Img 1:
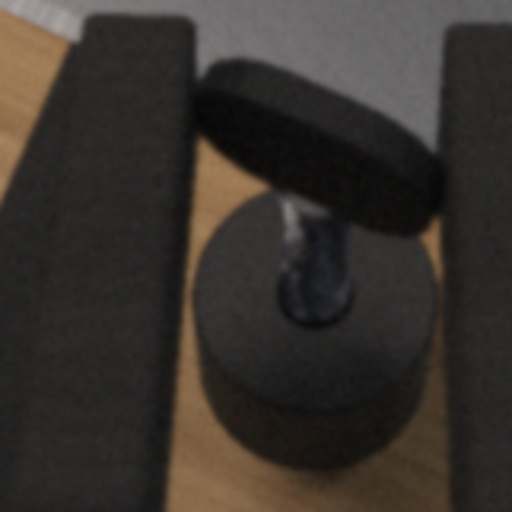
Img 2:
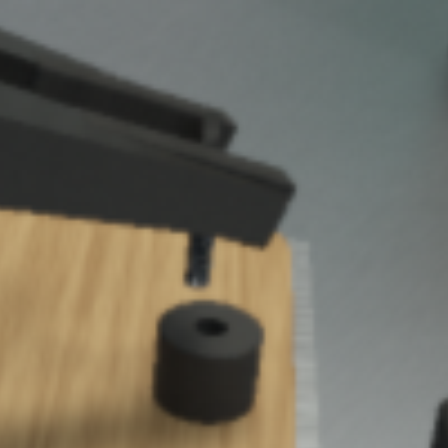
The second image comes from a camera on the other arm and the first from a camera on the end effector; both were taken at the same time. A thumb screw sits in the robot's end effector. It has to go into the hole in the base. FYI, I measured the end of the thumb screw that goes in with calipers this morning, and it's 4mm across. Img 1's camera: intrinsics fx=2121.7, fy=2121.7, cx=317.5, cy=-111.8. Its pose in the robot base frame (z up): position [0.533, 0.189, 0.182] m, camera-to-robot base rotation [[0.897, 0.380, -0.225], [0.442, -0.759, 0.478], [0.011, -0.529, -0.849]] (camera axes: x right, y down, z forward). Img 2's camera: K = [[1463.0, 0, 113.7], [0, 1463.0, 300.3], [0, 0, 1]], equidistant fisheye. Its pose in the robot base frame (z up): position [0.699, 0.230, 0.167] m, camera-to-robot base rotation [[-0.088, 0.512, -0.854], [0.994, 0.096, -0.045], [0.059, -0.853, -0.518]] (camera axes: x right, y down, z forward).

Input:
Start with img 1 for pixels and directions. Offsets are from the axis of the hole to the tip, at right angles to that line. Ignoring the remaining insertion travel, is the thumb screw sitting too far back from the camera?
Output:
No.
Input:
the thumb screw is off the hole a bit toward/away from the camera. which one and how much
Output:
toward, 3 mm
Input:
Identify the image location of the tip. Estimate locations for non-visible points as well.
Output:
[315, 292]
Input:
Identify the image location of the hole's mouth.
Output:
[315, 292]
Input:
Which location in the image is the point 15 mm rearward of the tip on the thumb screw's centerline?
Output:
[317, 192]
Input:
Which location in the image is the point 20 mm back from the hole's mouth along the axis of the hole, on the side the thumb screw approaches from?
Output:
[318, 165]
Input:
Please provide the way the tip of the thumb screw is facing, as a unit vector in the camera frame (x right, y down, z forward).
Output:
[-0.01, 0.53, 0.85]
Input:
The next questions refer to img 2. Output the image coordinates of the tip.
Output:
[196, 283]
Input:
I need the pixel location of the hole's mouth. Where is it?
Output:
[211, 326]
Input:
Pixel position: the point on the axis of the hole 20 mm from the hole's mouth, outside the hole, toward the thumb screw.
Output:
[223, 209]
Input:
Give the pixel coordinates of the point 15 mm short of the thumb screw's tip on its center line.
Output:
[205, 192]
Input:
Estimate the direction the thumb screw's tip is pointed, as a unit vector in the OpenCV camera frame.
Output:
[-0.06, 0.86, 0.52]
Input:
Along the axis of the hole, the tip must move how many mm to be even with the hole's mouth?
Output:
8 mm
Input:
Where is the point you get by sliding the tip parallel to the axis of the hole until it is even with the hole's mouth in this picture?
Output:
[192, 329]
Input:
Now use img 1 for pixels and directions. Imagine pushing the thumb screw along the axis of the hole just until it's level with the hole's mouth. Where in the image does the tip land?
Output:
[314, 338]
